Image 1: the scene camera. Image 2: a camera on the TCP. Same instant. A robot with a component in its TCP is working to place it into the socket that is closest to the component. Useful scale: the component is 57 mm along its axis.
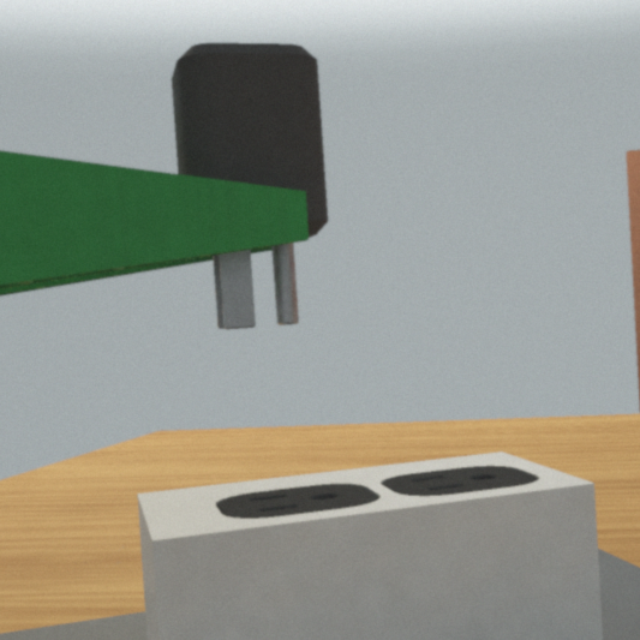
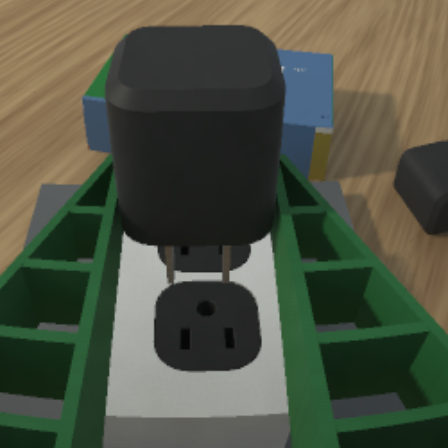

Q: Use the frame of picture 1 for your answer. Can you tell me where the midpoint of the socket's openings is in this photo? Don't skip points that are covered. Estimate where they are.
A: (297, 499)
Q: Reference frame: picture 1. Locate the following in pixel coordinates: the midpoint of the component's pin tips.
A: (260, 326)
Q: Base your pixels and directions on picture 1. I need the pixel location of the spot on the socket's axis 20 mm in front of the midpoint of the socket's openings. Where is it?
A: (291, 406)
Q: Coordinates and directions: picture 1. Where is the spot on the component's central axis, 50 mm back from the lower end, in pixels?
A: (244, 92)
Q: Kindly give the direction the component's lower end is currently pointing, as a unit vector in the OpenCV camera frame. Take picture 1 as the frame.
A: [0.07, 1.00, 0.02]
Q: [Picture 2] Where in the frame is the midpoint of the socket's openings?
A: (207, 323)
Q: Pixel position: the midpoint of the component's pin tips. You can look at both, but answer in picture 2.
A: (198, 258)
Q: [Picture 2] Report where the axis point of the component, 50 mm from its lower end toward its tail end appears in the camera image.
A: (195, 87)
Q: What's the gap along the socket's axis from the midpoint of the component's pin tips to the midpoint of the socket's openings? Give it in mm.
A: 37.4 mm
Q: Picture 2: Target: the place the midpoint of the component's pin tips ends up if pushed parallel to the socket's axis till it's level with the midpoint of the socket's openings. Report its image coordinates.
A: (198, 337)
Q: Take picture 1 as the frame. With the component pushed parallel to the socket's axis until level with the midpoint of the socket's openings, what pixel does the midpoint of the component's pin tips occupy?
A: (271, 500)
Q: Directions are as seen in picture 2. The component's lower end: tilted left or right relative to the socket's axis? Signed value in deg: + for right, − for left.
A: 1
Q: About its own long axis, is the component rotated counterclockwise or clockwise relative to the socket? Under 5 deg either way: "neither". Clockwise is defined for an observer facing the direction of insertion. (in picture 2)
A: neither
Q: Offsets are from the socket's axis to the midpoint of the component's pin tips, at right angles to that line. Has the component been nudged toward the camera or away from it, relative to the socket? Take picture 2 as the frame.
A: Toward it
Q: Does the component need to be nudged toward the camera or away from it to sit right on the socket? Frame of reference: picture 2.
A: Away from it
